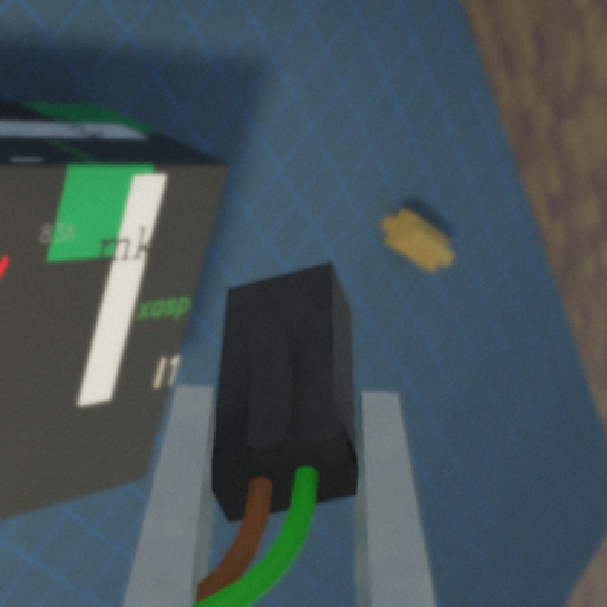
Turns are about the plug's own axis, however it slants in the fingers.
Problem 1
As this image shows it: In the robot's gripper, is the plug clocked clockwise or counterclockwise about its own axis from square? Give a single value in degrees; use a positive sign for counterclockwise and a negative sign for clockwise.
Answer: 20
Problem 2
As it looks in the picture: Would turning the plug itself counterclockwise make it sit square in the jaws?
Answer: no
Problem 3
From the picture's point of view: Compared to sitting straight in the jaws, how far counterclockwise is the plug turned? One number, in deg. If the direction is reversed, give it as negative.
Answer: 20
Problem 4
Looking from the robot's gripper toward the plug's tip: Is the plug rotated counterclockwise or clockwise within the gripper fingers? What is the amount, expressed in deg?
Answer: counterclockwise, 20°
